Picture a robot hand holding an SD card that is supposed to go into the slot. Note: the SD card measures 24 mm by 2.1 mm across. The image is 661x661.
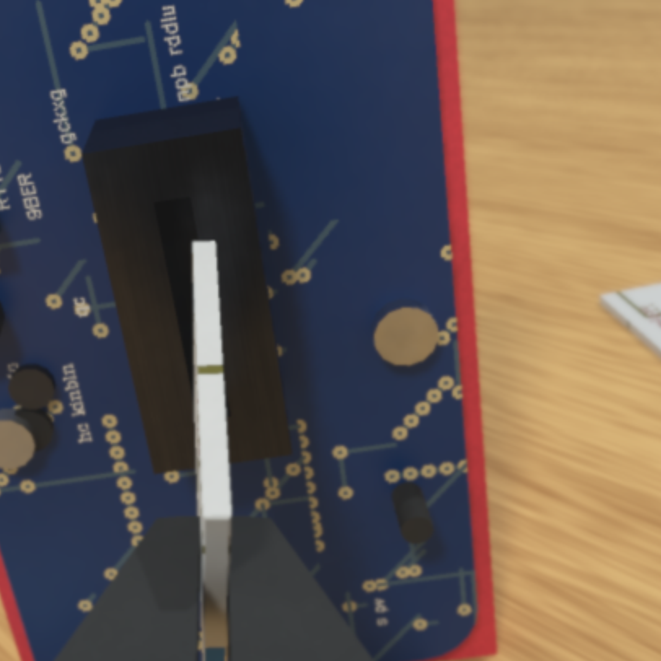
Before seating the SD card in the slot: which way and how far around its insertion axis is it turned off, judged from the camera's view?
clockwise 10°
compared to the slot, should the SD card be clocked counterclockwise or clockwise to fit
counterclockwise
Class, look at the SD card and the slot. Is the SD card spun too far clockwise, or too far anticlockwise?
clockwise
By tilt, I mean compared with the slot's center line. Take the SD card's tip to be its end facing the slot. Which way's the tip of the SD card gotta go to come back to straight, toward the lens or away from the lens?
Away
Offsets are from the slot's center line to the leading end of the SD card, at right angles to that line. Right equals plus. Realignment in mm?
-1.1 mm
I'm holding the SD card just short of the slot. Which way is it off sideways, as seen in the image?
Right.
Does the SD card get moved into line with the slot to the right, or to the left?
left
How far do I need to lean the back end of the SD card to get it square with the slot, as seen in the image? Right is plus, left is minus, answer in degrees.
-3°
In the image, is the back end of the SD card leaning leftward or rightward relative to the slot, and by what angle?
Rightward, 3°
